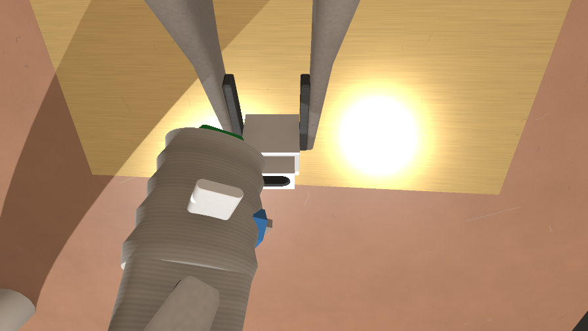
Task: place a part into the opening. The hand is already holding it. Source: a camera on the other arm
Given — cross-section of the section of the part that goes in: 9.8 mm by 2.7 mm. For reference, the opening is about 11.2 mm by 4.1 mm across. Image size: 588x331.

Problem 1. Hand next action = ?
Turn the part 26 degrees counterclockwise, as seen from its back end. Shift the part 13.1 mm right and 22.9 mm away from the camera. Then slide it straight in.
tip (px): (222, 134)
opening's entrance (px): (269, 181)
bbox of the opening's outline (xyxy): [250, 177, 288, 185]
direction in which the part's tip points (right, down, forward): [0.00, -0.78, 0.63]
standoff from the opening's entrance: 5.9 mm
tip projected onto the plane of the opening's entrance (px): (226, 116)
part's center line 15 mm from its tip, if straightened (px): (209, 192)
